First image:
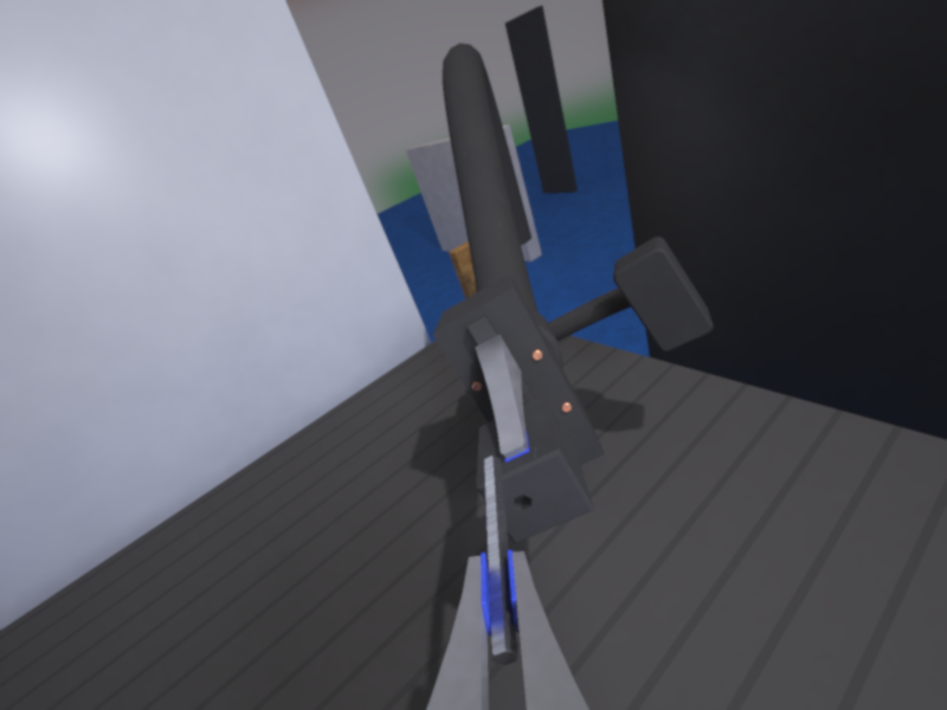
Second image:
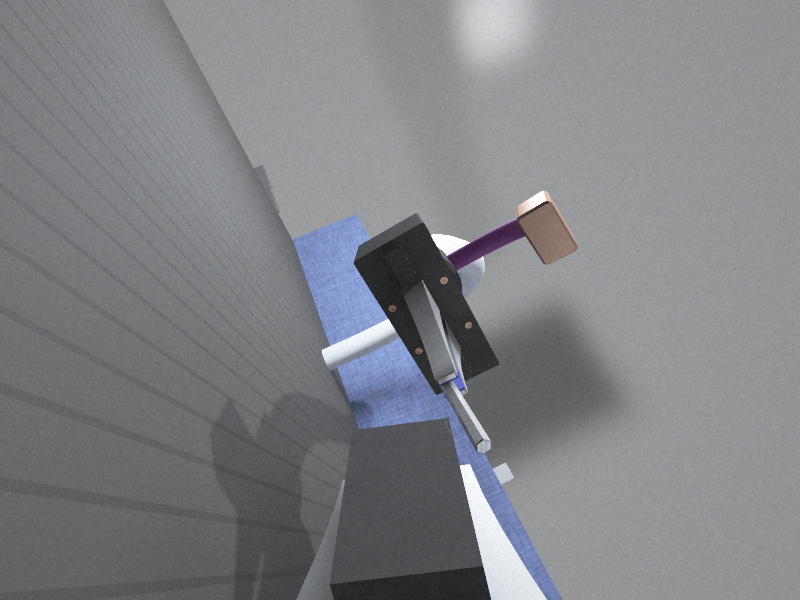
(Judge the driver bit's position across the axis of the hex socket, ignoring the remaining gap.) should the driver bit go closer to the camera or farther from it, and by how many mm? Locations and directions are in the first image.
farther from the camera, 22.2 mm
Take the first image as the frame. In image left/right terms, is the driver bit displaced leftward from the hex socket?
Yes
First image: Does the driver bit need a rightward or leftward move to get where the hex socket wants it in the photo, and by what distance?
Rightward, 9.4 mm
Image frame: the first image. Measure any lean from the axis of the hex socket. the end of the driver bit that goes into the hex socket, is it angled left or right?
left
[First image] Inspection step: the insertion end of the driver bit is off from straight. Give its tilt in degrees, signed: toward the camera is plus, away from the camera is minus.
9°
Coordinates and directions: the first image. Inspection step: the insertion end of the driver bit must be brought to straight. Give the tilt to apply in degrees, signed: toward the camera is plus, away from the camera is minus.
-9°
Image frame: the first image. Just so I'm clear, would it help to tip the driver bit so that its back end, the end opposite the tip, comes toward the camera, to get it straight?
Yes
